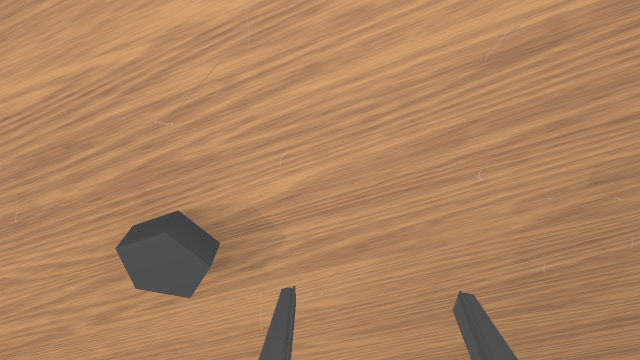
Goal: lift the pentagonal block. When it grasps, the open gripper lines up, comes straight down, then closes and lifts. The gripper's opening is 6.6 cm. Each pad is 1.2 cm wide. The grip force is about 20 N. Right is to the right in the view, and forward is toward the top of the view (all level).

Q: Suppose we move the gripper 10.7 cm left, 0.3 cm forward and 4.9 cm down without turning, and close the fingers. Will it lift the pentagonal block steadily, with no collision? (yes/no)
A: no

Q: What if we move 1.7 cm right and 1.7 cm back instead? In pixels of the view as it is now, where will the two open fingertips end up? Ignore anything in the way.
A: (335, 322) and (485, 327)

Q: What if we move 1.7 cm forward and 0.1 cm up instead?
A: (293, 267) and (466, 273)

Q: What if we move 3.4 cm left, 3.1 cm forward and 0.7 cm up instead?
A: (192, 251) and (383, 257)

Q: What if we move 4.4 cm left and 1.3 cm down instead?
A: (200, 271) and (348, 275)

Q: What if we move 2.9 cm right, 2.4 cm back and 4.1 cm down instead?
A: (355, 265) and (474, 268)
